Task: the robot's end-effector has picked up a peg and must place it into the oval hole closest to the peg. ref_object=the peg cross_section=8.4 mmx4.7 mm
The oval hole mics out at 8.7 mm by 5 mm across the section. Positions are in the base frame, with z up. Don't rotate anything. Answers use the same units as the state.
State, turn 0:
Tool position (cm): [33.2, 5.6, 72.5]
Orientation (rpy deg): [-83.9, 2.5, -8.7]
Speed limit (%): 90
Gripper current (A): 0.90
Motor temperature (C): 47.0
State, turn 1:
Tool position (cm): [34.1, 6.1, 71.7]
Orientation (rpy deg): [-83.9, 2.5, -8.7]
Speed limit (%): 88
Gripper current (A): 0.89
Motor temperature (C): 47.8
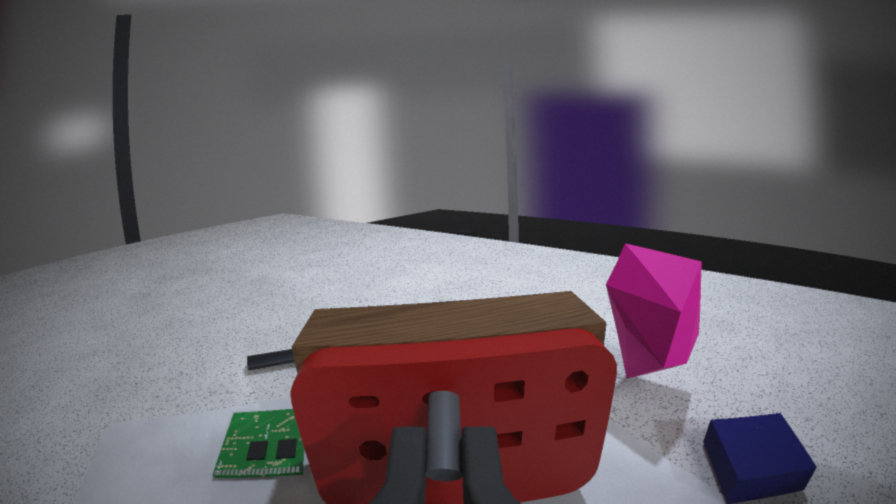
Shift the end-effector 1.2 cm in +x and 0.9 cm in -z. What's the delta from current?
[1.2, 0.0, -0.9]
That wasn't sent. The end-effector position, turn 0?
[33.2, 5.6, 72.5]
